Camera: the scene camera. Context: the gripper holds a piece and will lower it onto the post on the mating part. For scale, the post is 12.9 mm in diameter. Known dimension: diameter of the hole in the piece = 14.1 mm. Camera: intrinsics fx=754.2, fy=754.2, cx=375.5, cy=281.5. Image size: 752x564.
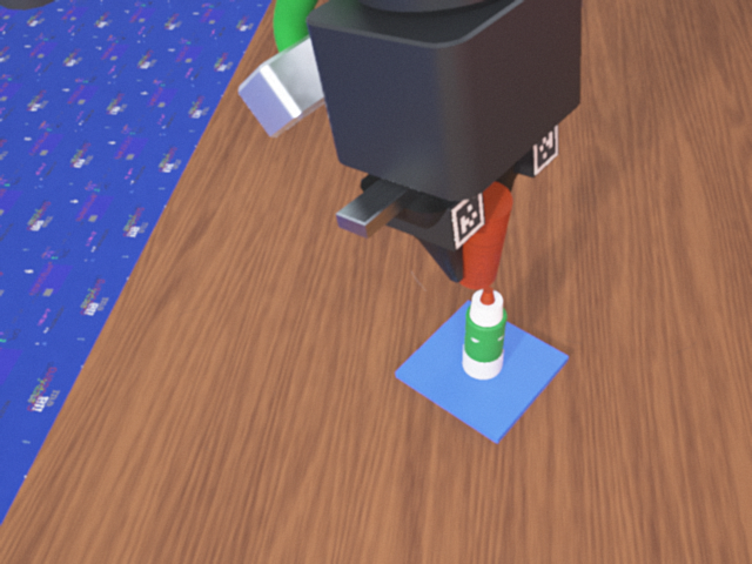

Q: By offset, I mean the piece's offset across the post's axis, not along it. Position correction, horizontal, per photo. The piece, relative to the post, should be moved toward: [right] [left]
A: Right

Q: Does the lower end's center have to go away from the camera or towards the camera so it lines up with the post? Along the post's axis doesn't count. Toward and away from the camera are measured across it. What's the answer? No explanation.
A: Towards

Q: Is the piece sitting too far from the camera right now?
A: Yes

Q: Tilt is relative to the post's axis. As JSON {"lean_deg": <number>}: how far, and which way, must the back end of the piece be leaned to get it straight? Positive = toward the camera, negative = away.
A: {"lean_deg": -12}

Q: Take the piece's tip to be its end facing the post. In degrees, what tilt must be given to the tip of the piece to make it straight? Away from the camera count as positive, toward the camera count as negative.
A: -12°

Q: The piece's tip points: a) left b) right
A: a

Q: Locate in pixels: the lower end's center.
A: [475, 271]

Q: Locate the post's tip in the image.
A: [488, 290]

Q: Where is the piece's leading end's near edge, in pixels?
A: [473, 289]

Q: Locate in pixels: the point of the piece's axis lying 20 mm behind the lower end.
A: [480, 242]

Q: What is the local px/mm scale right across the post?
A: 2.6

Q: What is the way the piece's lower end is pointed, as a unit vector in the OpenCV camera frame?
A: [0.02, 0.52, 0.85]

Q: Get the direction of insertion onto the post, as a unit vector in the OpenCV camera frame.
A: [0.05, 0.69, 0.72]

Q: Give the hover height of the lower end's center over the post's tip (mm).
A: 6.2

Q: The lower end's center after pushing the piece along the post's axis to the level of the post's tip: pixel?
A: [474, 282]

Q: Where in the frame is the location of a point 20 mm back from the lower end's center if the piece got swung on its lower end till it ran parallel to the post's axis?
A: [477, 233]
